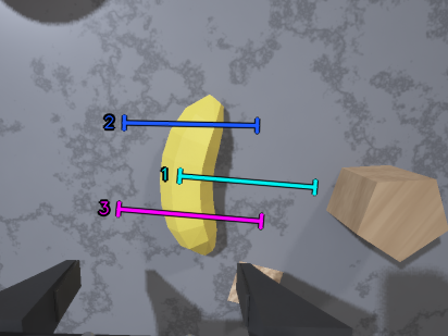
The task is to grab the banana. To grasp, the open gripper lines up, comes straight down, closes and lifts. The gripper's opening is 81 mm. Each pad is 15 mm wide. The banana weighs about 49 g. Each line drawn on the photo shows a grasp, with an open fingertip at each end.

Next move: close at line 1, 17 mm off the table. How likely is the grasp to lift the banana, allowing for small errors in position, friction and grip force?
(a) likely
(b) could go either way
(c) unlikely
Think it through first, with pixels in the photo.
Open fingertips: (179, 176) and (315, 187)
Way in: a finger hits the banana at (178, 186).
Answer: c
